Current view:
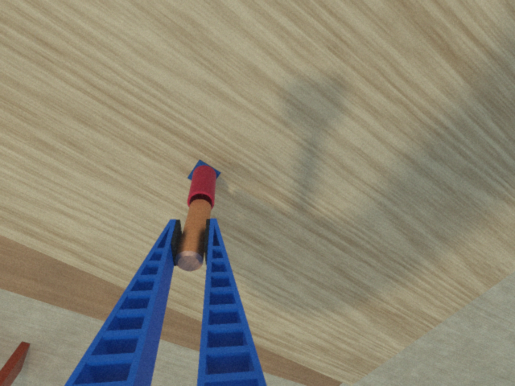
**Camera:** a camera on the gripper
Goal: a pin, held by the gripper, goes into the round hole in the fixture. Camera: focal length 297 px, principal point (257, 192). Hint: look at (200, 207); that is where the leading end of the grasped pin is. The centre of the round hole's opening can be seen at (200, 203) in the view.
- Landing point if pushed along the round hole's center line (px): (200, 205)

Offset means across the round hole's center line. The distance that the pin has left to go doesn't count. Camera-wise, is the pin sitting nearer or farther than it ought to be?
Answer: farther

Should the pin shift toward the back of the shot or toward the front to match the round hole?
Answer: Toward the front

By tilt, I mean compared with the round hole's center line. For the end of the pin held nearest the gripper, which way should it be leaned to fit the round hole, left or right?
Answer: right
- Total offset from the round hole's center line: 1.9 mm
